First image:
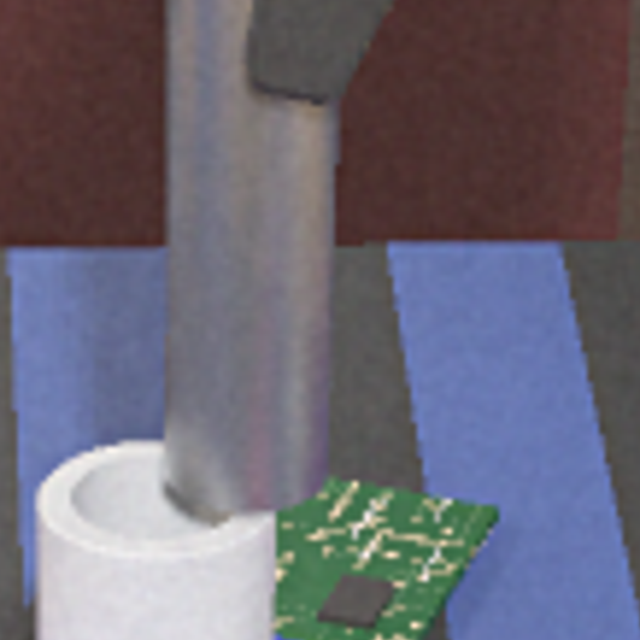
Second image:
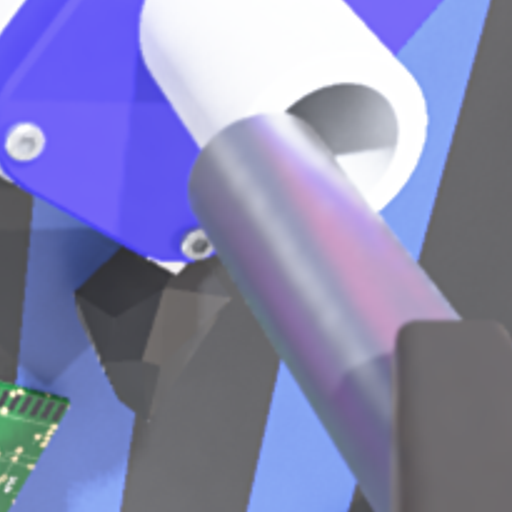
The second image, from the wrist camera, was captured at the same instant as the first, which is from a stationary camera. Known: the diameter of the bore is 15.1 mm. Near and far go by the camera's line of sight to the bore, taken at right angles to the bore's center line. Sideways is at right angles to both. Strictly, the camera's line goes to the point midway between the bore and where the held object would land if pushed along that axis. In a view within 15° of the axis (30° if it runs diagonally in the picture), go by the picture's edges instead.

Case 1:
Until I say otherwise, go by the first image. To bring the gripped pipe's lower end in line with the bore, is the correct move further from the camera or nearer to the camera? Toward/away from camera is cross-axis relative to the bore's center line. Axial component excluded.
Nearer
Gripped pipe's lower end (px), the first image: (246, 473)
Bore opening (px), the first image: (156, 496)
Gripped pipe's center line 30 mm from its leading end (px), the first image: (251, 156)
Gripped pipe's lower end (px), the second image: (256, 177)
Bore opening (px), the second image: (330, 150)
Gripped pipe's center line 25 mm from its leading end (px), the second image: (359, 327)
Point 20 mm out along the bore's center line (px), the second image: (416, 262)
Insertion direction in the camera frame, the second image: [-0.31, -0.62, 0.72]
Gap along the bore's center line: 1.1 mm
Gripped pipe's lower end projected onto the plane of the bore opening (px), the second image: (252, 172)
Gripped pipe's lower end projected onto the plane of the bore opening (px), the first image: (246, 484)
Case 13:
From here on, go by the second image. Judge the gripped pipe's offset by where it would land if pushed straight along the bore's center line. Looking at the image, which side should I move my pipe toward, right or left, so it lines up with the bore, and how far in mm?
Right, 7.3 mm
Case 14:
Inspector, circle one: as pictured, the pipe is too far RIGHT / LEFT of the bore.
Left
